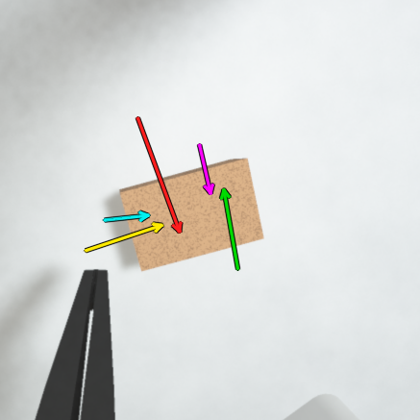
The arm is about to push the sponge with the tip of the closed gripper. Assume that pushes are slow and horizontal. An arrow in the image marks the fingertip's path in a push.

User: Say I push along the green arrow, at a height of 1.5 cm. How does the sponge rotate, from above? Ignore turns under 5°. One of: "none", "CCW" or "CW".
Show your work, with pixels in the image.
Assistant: The push goes from (237, 268) to (223, 190).
In the image, it goes mostly up.
The center of mass is at (188, 212).
The push's line passes right of the center of mass.
Pushing up, right of the center of mass, turns it counterclockwise.
Answer: CCW
